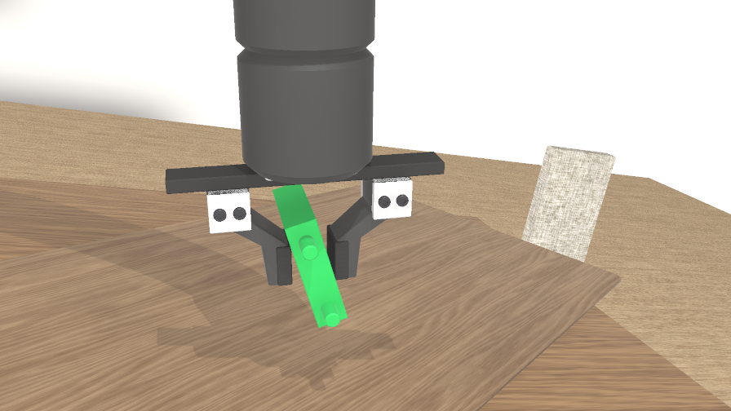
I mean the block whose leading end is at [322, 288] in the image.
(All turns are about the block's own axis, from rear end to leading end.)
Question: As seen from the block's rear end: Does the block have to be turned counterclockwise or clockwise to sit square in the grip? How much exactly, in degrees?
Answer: Counterclockwise, 15°
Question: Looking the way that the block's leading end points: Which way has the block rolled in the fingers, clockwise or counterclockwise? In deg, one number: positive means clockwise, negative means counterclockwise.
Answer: 15
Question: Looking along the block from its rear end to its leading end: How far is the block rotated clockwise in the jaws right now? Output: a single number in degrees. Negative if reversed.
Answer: 15
